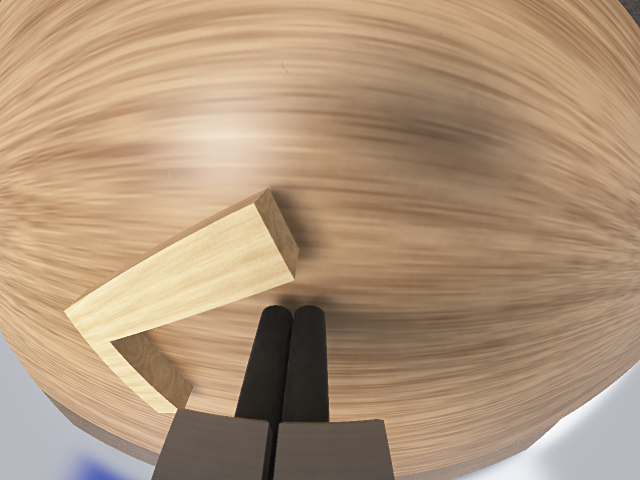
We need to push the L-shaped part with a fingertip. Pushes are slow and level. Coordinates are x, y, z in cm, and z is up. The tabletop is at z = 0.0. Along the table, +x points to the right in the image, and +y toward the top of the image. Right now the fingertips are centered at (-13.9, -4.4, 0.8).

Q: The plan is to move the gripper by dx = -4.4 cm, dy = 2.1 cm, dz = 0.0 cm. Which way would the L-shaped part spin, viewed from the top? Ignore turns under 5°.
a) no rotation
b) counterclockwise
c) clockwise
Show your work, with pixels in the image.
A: The push goes from (294, 325) to (174, 274).
In the image, it goes mostly left.
The center of mass is at (144, 321).
The push's line passes above the center of mass.
Pushing left, above the center of mass, turns it counterclockwise.
Answer: b

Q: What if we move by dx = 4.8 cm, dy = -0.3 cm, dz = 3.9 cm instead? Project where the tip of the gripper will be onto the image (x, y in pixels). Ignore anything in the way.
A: (450, 406)

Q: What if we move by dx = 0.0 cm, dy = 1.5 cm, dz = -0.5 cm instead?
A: (293, 286)

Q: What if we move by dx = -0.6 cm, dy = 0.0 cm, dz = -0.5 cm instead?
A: (279, 317)
